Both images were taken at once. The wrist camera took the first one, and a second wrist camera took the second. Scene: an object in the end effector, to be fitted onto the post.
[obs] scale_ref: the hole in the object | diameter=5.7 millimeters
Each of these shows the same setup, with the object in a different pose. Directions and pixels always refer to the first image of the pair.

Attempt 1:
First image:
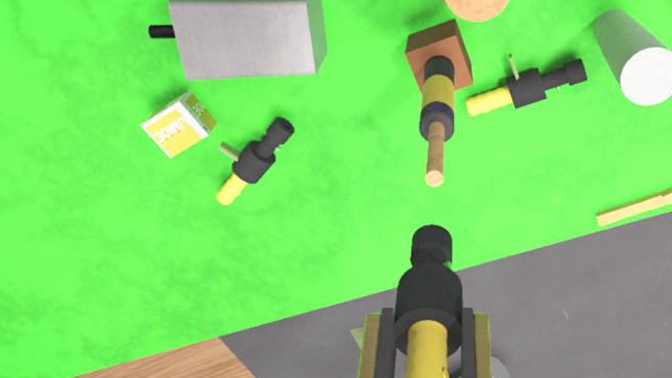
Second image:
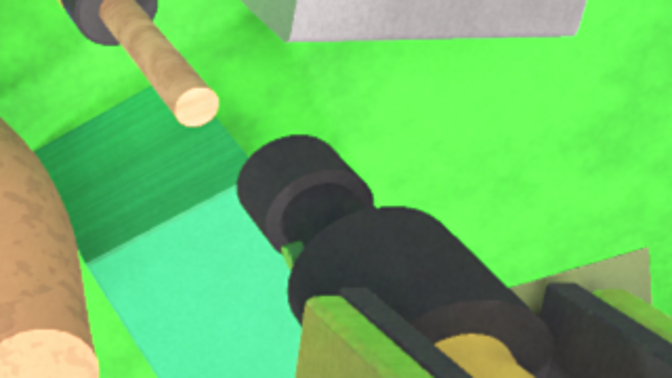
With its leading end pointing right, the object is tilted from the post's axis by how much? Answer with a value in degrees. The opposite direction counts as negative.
0
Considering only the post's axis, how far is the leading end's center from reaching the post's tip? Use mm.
26.2 mm

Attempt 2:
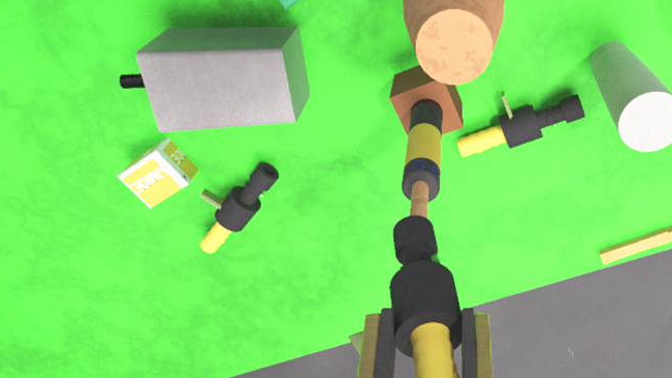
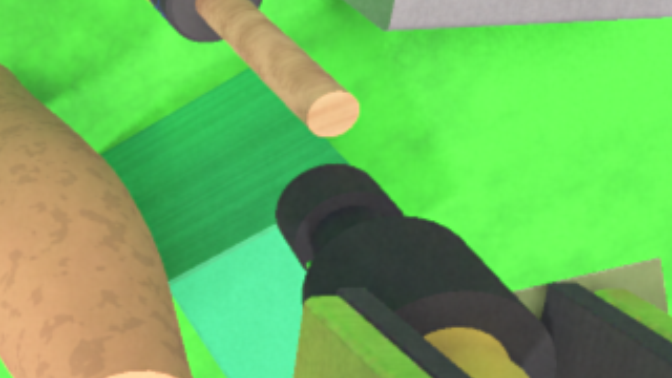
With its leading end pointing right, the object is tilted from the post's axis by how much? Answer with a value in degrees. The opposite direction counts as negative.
-9
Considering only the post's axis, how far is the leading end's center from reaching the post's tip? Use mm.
3.2 mm

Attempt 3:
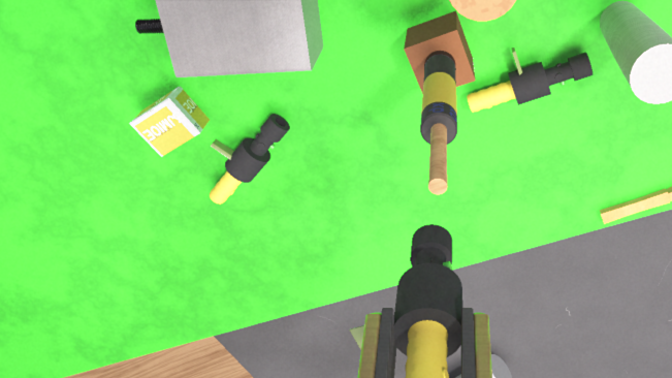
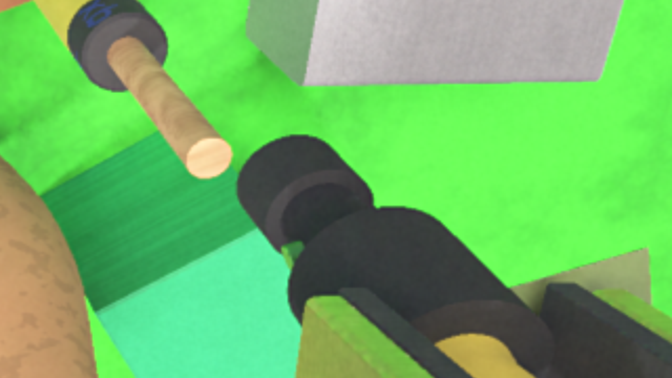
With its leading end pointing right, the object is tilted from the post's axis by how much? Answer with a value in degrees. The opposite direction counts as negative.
0
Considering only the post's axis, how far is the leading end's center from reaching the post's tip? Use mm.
17.3 mm

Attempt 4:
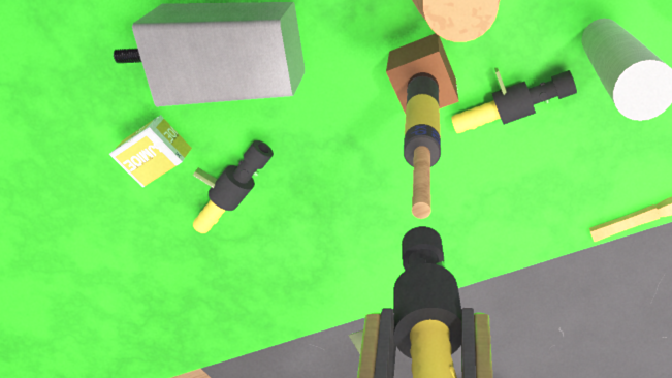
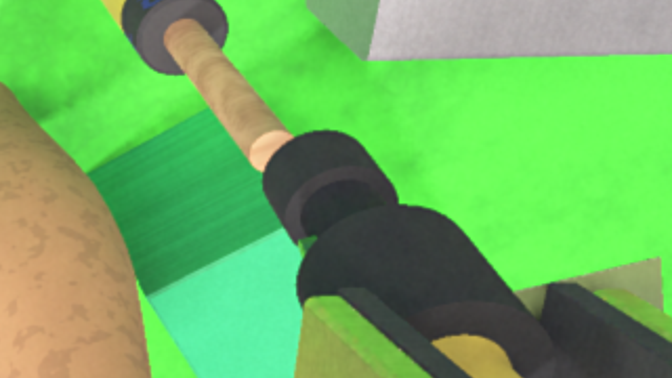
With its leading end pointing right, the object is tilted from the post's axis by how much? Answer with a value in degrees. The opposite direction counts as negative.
-3
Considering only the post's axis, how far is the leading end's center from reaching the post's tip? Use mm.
10.9 mm

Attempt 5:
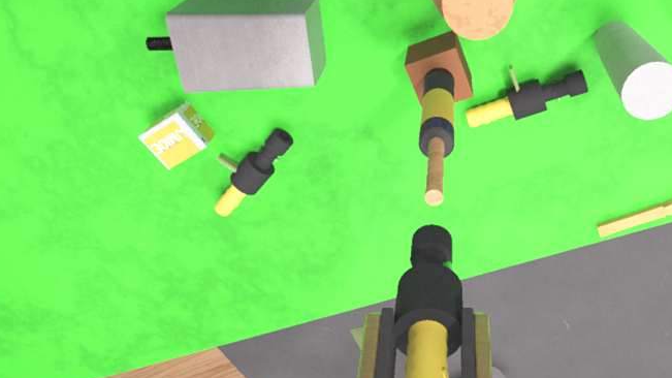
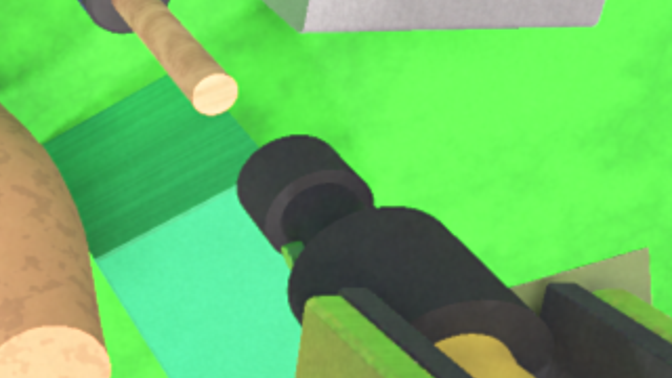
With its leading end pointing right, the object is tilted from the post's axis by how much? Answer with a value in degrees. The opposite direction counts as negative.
0
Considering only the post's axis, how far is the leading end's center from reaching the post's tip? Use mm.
21.6 mm

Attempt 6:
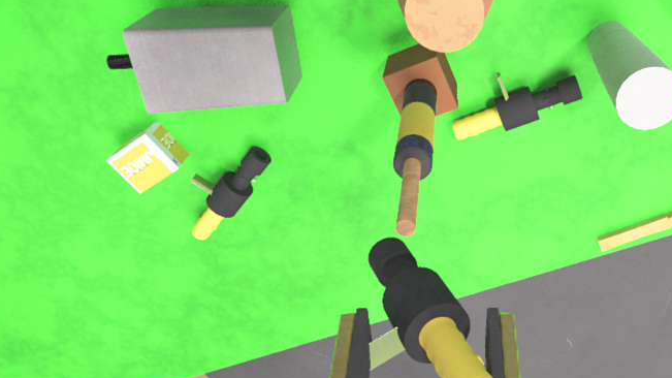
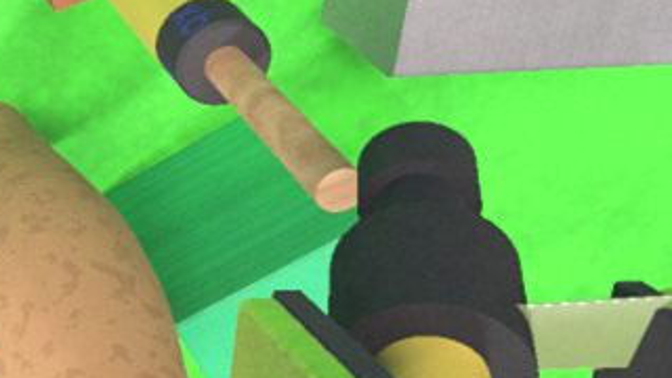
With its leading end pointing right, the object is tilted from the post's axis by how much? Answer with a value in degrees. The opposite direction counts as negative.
-22
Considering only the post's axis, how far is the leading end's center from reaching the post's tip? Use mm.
4.4 mm
